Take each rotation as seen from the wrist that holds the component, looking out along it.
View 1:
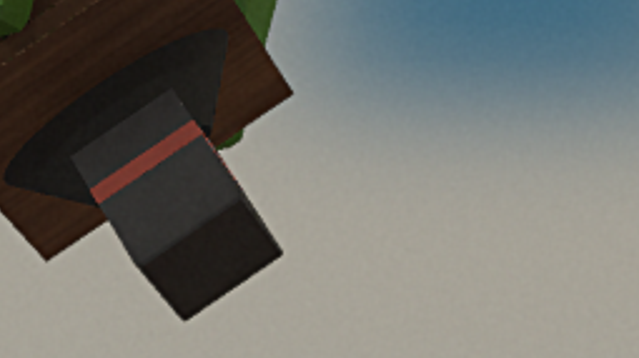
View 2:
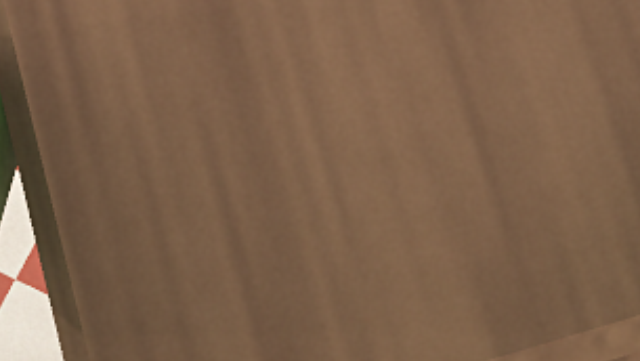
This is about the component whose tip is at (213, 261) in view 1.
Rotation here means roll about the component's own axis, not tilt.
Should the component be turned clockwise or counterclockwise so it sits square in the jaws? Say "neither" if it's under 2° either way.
clockwise

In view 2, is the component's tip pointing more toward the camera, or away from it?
away

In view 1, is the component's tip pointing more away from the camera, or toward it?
toward
